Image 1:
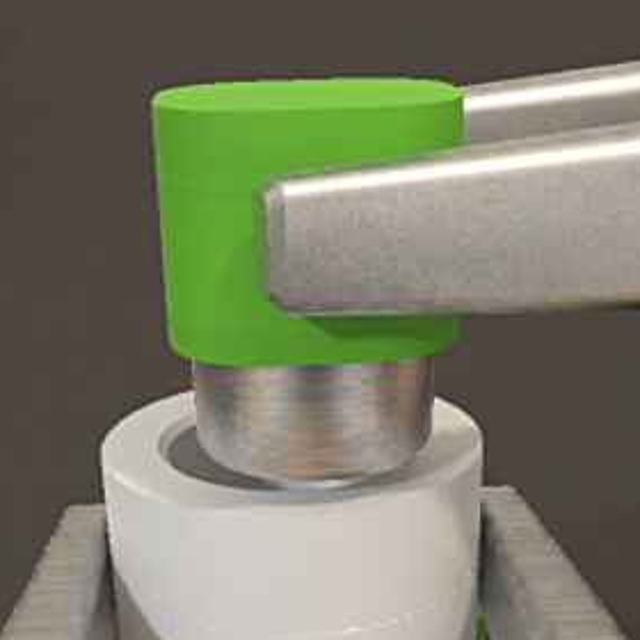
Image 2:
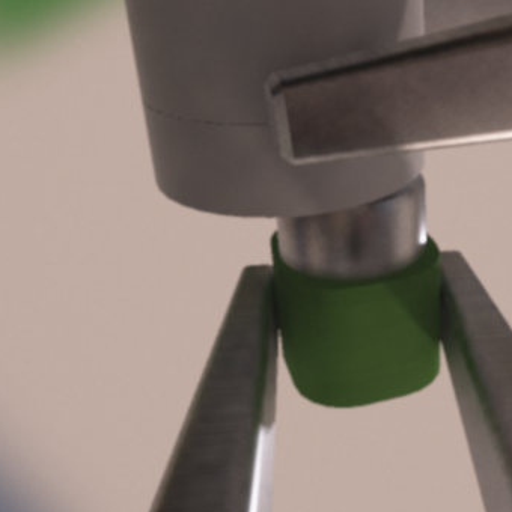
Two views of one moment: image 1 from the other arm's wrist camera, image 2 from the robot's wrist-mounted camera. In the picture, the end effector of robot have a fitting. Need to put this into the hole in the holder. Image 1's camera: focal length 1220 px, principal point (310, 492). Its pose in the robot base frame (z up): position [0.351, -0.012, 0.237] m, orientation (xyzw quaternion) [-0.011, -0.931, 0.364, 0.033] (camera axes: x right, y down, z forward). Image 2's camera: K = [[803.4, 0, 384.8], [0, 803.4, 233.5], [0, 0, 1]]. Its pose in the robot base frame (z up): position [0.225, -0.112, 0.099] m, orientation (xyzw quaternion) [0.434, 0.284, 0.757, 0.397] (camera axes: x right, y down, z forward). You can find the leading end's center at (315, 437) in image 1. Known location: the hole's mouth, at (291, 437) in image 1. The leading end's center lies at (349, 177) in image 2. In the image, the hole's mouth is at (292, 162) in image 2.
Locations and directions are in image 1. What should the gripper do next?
Move the fitting 2.5 mm to the left and 8.3 mm away from the viewer. Then push it straight in.
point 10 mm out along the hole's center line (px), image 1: (288, 349)
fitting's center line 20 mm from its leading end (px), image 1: (310, 242)
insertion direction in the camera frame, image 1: [0.03, 0.92, 0.40]
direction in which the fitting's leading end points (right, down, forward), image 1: [0.03, 0.92, 0.40]
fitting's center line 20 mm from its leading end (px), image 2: (355, 287)
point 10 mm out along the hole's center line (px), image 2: (297, 220)
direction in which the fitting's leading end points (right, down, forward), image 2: [-0.04, -0.90, -0.44]
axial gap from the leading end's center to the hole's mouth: 3.2 mm
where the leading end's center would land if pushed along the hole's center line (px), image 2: (347, 158)
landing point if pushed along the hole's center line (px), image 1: (315, 465)
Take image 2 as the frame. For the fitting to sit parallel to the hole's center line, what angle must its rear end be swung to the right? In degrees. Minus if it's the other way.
0
